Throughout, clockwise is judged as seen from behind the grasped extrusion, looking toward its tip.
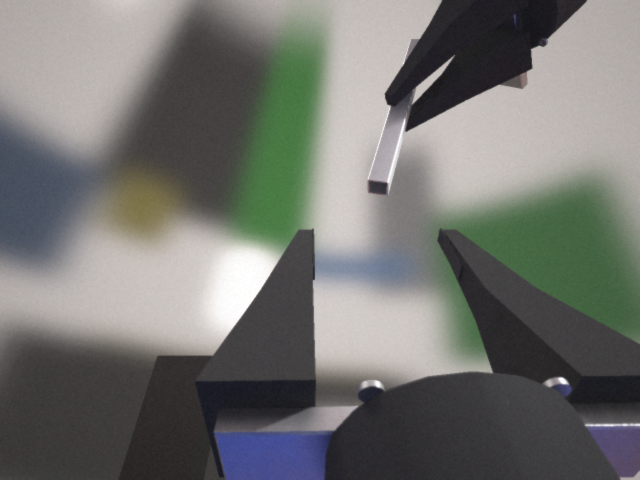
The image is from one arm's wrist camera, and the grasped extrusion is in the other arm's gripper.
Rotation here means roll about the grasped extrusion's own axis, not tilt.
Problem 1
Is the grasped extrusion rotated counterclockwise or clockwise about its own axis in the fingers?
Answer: counterclockwise
